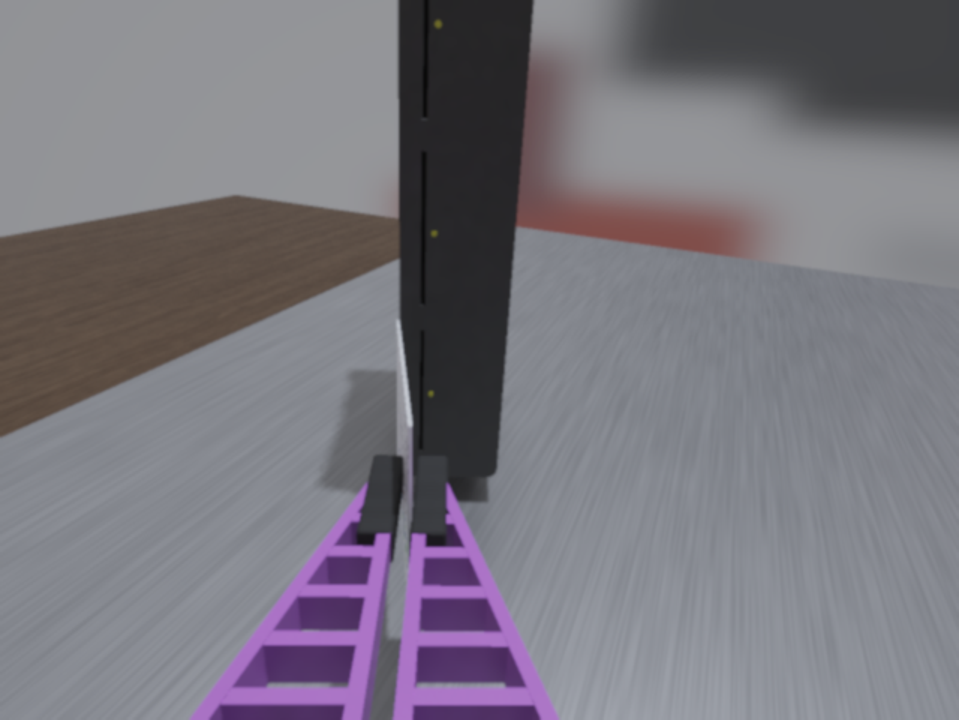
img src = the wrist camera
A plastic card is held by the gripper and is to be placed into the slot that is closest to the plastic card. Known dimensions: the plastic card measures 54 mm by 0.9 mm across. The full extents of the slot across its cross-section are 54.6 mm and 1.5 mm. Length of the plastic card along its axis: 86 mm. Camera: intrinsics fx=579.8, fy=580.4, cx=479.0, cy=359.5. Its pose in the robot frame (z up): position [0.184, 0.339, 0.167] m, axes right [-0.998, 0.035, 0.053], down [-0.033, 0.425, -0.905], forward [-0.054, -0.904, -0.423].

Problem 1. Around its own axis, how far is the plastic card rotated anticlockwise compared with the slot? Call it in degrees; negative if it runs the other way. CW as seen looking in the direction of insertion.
0
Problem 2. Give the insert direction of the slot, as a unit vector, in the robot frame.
[0.00, -1.00, 0.00]
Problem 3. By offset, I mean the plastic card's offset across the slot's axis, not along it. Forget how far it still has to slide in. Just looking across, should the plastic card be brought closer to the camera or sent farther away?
farther away
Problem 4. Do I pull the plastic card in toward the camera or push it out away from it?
Push it out away from the camera, 7 mm.
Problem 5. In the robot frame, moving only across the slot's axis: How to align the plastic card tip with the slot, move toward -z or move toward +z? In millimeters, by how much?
-z, 8 mm
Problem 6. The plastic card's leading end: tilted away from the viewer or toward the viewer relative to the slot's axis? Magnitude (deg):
Away, 6°
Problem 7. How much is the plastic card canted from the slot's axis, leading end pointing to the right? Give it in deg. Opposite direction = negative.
-6
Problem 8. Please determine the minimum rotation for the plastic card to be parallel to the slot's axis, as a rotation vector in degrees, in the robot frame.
[-5, 0, -7]
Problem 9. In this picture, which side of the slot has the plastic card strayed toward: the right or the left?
It has strayed toward the left.
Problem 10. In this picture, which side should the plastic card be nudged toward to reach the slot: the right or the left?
It should be nudged toward the right.
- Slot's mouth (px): [421, 393]
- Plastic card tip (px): [398, 388]
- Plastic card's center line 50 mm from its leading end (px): [403, 453]
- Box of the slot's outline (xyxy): [419, 332, 424, 448]
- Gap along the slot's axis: 12 mm
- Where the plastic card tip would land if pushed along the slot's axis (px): [400, 374]
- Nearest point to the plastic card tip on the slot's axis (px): [419, 408]
